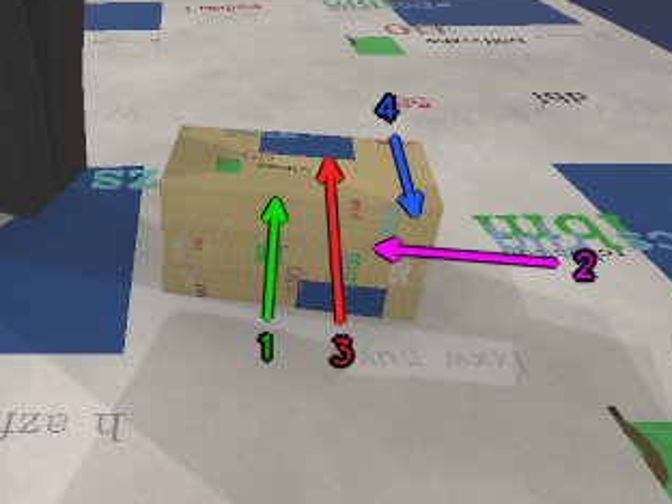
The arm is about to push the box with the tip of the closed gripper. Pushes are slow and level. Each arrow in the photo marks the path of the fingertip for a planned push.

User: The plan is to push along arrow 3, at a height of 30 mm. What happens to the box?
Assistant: It slides, and turns counterclockwise by about 40° (seen from above).
